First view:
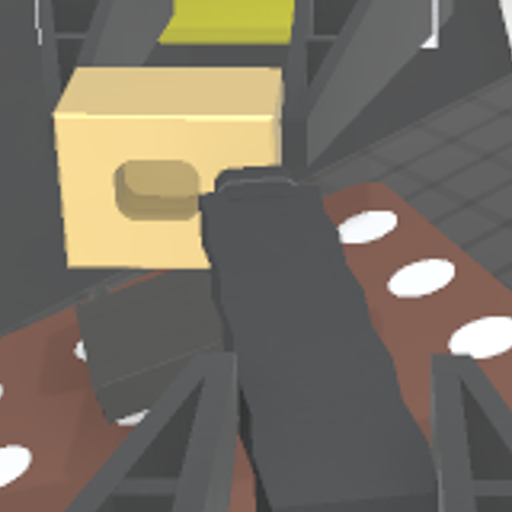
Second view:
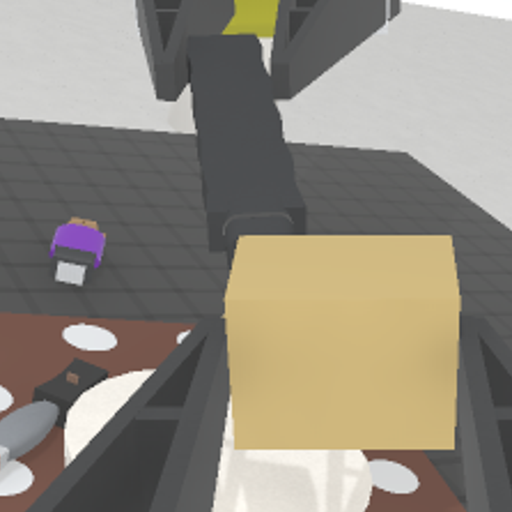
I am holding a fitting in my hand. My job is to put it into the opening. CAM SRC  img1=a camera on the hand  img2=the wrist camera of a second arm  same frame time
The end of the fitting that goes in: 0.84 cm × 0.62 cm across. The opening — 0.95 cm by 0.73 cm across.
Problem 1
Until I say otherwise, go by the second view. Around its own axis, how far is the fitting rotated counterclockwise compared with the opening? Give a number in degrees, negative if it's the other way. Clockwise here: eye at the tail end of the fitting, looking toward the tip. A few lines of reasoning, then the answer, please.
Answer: Across its tip, its midline runs from x=229, y=259 to x=295, y=255
Matched to the opening, that would run from x=229, y=260 to x=295, y=255
So it's rolled about 1° counterclockwise
=> +1

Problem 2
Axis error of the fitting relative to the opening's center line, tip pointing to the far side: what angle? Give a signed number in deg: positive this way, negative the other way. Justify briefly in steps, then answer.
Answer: Tip at x=262, y=257
50 mm back along its center line: x=232, y=99
If it were straight, that would be at x=288, y=120
The difference has a component of 16.8 px to the near side
At about 6.22 px/mm, that's 16.8 / 6.22 = 2.7 mm
Its tail end leans asin(2.7 / 50) = 3° that way, so its tip points to the far side
=> +3

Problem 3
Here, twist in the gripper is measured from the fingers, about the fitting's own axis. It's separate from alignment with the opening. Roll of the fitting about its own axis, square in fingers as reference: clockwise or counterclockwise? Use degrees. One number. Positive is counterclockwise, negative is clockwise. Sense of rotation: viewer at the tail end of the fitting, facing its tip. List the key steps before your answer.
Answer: Across its tip, its midline runs from x=229, y=259 to x=295, y=255
Square in the fingers, that would run from x=229, y=260 to x=295, y=254
So it's rolled about 1° counterclockwise
=> +1

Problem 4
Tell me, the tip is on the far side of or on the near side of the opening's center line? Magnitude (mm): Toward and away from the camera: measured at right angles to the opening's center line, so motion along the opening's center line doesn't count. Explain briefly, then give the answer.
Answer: The second view: tip at x=262, y=257, opening at x=355, y=303
The first view: tip at x=253, y=193, opening at x=157, y=190
Let g be the gap along the axis, d the offset away from the second view's camera, and s the offset to the right in the second view
s ≈ -11.4 mm
In the second view it looks 5.2 mm out along the axis: 0.46 g - 0.88 d - 0.08 s = 5.2
In the first view it looks -2.9 mm out along the axis: 0.41 g + 0.82 d + 0.4 s = -2.9
Solving: g = 6.7 mm, d = -1.3 mm
=> 1.3 mm to the near side

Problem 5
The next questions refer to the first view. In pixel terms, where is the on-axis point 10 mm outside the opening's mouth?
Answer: x=146, y=227

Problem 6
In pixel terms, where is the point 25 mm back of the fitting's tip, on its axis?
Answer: x=279, y=278

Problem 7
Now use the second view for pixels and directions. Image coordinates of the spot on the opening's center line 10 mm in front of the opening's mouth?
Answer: x=356, y=265

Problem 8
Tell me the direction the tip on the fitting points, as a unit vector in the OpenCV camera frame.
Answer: [0.16, 0.55, -0.82]

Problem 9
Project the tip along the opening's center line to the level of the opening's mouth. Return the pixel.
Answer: x=258, y=282

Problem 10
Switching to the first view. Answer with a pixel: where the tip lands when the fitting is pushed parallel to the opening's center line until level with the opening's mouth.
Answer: x=258, y=169

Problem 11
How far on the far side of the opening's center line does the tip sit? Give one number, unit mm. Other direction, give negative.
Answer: -5.5

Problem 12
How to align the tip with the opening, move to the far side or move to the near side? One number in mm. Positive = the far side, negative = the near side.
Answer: +5.5
